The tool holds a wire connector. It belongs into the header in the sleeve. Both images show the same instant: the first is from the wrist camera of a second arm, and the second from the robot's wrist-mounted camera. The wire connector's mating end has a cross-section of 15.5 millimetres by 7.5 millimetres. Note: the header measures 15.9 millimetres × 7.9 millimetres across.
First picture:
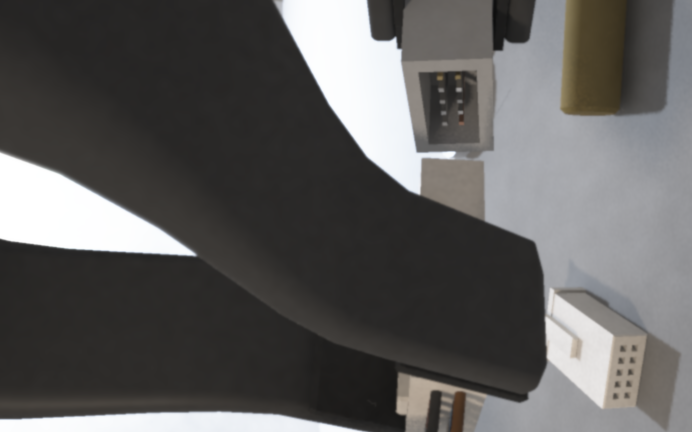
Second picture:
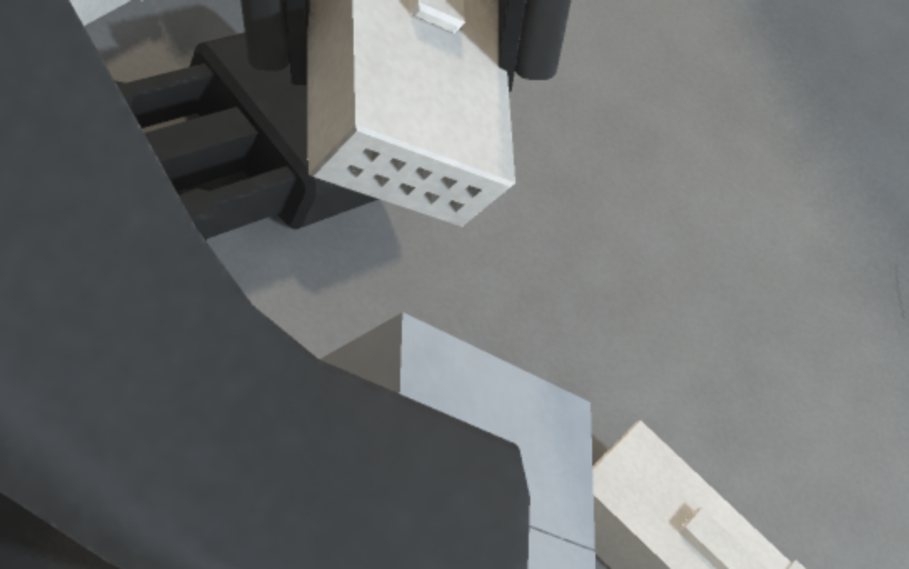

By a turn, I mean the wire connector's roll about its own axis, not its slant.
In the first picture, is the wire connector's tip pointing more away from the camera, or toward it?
Away
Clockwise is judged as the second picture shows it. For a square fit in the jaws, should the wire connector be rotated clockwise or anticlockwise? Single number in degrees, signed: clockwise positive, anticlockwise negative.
-32
